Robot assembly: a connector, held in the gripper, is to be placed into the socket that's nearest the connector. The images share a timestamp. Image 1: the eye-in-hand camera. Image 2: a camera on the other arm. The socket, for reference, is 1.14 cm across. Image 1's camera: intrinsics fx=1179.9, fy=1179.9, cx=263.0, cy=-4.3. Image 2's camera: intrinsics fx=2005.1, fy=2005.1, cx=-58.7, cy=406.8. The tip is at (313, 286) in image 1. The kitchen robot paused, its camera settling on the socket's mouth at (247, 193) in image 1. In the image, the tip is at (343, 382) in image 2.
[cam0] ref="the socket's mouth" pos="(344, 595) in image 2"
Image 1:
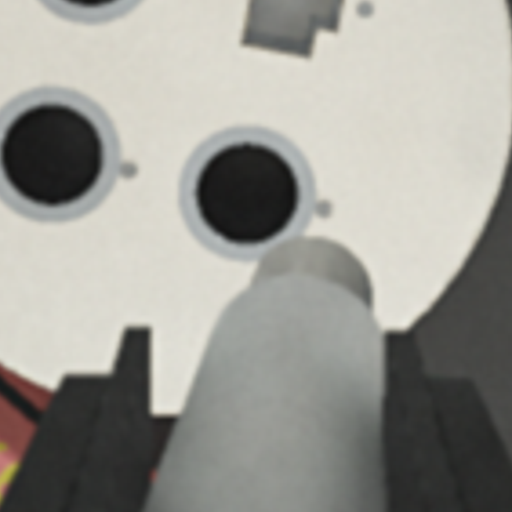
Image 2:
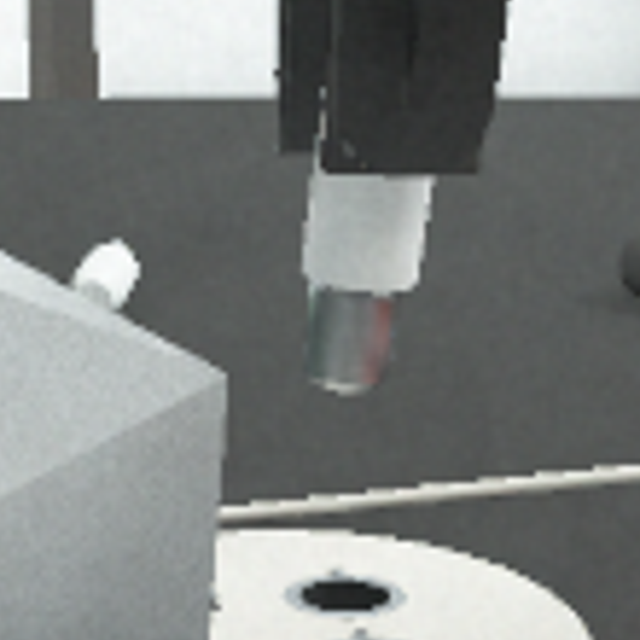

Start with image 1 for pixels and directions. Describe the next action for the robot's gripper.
Swing the connector's tail end 7° right and 6° up in the image, pivoting on its tip. Shift the connector 6 mm left and 2 mm up in the image. Then push it straight in.
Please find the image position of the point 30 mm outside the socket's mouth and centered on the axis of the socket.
(239, 278)
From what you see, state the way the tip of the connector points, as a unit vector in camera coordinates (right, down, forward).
[0.12, -0.17, 0.98]
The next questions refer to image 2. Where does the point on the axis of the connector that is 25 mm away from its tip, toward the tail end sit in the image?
(371, 187)
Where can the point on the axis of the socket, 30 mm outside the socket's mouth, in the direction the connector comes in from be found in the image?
(344, 363)
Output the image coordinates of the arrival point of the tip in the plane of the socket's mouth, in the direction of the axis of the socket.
(343, 577)
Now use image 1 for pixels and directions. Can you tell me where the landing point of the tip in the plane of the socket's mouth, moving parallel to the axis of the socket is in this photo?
(305, 212)
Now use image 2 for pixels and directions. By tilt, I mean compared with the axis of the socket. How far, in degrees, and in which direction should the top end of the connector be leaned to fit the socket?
8° to the left
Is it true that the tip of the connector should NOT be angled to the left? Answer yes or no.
yes
